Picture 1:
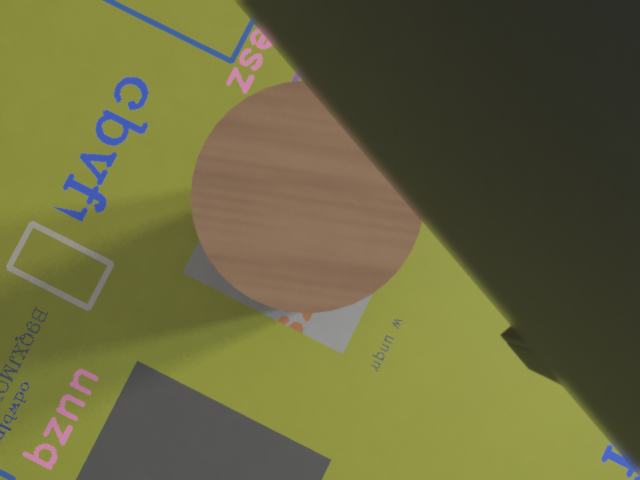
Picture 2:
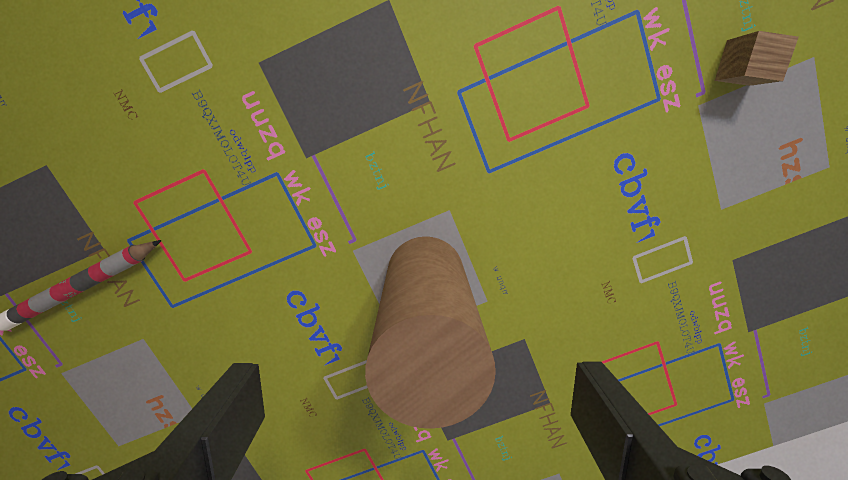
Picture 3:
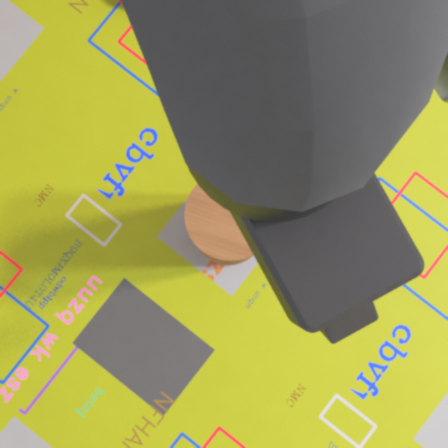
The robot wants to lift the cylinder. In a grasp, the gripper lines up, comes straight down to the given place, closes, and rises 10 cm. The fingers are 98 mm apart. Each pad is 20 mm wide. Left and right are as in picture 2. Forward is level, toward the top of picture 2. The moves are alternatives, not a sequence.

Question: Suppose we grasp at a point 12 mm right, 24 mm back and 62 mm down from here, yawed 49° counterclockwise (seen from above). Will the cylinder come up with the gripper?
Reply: Yes

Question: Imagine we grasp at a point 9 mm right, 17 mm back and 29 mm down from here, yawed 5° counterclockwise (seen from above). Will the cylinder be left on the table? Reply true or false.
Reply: true

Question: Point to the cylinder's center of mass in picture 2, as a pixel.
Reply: (427, 310)

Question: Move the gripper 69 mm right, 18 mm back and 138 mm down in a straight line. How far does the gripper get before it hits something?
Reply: About 63 mm

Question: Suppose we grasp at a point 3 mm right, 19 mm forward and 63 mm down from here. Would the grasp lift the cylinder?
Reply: No.

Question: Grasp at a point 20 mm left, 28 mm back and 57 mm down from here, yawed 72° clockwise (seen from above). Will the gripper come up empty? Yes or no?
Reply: Yes

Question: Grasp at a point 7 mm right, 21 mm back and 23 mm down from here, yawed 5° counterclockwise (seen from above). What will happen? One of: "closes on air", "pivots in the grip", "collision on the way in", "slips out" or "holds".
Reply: closes on air

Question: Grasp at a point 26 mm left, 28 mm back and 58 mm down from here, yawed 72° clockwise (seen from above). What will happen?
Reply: A finger catches its edge, and pushes it aside.

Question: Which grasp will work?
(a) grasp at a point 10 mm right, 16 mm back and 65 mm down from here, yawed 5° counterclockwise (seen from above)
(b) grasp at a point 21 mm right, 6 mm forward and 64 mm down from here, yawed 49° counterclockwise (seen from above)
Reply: (a)

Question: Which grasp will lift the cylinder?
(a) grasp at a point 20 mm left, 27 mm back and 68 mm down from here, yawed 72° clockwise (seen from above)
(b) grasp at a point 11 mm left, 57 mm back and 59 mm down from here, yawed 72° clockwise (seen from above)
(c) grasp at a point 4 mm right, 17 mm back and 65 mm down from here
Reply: (c)
